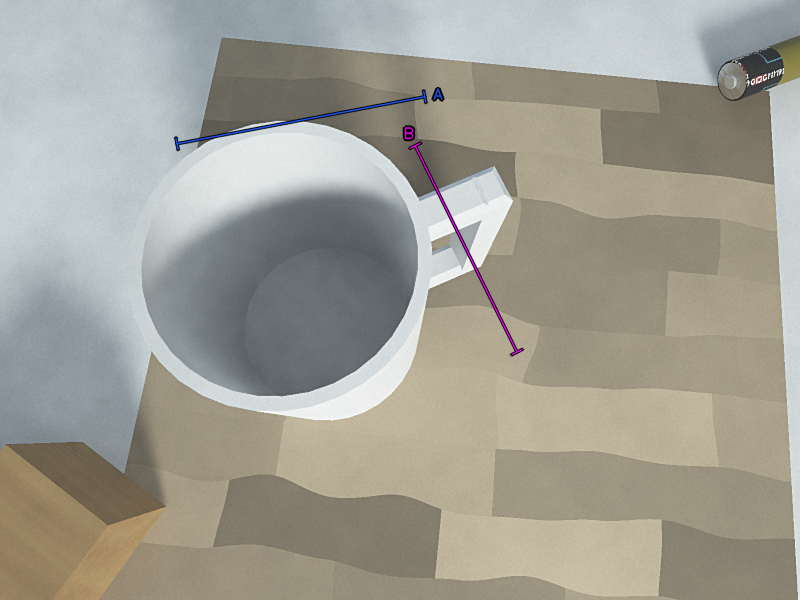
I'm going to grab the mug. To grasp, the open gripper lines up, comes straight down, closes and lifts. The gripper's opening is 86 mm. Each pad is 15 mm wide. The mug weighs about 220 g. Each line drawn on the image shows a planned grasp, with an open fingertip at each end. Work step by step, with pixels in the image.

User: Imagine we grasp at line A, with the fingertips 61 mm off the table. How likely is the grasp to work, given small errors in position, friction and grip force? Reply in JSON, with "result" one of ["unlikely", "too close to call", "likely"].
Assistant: Open fingertips: (177, 143) and (424, 96)
Way in: clear.
Between the pads: nothing. They close 15 mm to the side of it.
Answer: {"result": "unlikely"}
